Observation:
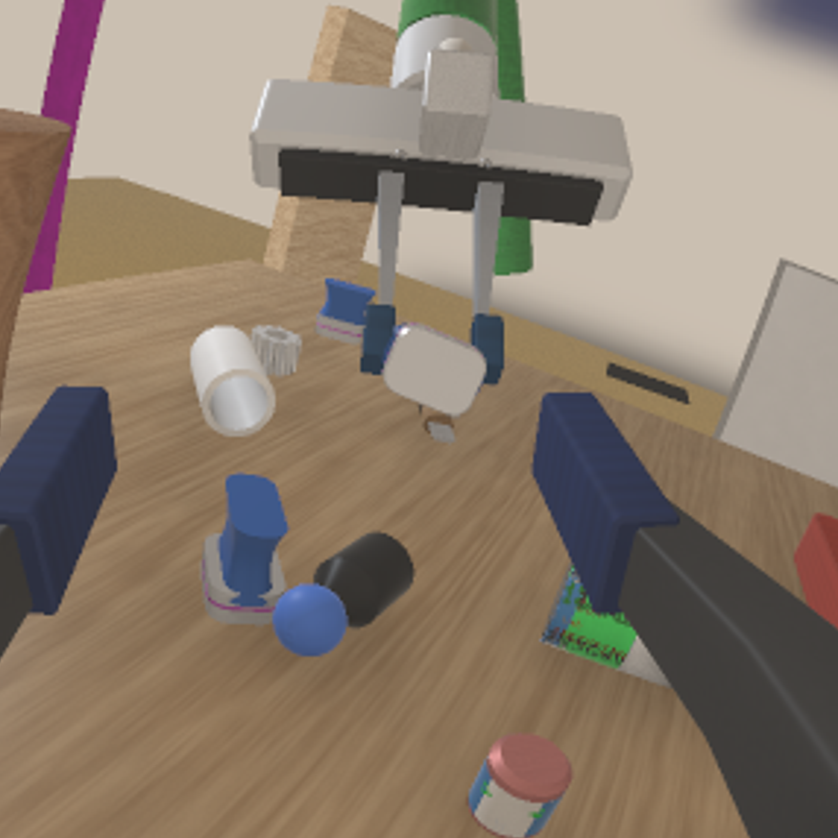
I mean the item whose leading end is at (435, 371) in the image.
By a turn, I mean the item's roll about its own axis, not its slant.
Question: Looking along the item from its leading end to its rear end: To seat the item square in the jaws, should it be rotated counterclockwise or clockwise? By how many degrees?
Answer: 18 degrees counterclockwise
